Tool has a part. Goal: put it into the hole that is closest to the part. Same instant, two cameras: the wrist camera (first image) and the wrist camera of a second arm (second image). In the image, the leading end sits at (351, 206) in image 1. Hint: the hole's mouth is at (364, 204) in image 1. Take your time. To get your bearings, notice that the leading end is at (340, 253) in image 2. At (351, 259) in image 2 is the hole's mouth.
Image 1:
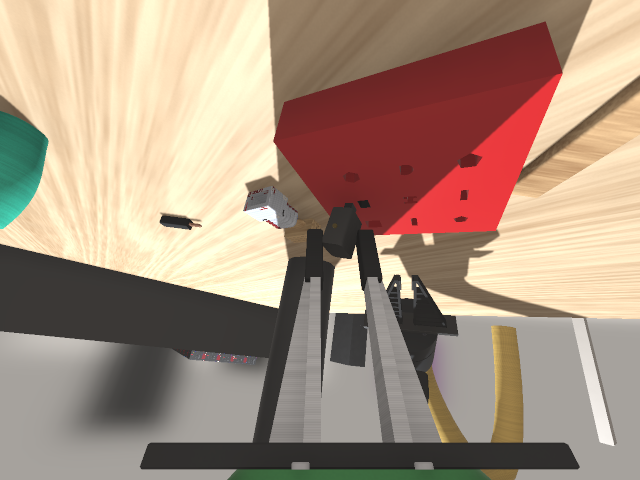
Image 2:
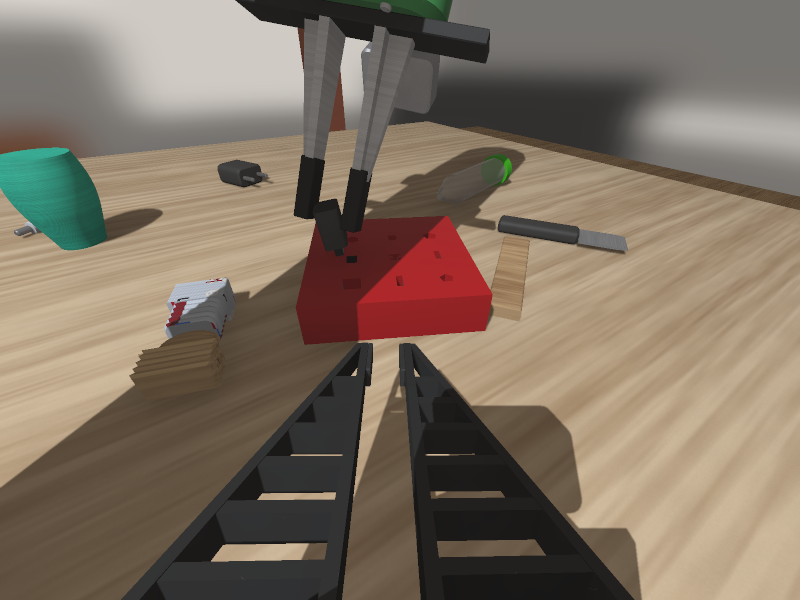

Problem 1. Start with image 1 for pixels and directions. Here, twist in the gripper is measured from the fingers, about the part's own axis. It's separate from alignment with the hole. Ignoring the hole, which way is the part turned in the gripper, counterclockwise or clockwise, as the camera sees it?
It's turned counterclockwise in the gripper.
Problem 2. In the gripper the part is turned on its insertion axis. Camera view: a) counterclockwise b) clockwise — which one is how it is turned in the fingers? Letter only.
a
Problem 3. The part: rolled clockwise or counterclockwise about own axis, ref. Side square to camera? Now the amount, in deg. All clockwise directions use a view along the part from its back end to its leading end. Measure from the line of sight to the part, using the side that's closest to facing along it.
Unclear from this view: probably between 20° counterclockwise and 58° counterclockwise. I'd look again from closer, or from another side.
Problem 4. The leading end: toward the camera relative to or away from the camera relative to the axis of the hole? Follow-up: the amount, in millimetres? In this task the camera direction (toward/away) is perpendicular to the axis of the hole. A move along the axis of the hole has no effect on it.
1 mm toward
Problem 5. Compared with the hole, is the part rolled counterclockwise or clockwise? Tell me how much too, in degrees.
Hard to tell from this view: probably between 5° clockwise and 29° counterclockwise. I'd look again from closer, or from another side.
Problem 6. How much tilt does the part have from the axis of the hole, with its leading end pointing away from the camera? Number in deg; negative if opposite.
-1
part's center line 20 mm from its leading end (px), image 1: (341, 234)
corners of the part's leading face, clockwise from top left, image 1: (345, 202), (352, 202), (356, 209), (349, 209)
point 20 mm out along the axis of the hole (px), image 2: (348, 229)
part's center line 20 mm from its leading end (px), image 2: (330, 223)
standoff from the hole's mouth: 3 mm
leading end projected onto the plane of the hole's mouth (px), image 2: (340, 257)
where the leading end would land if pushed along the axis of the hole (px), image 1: (351, 202)
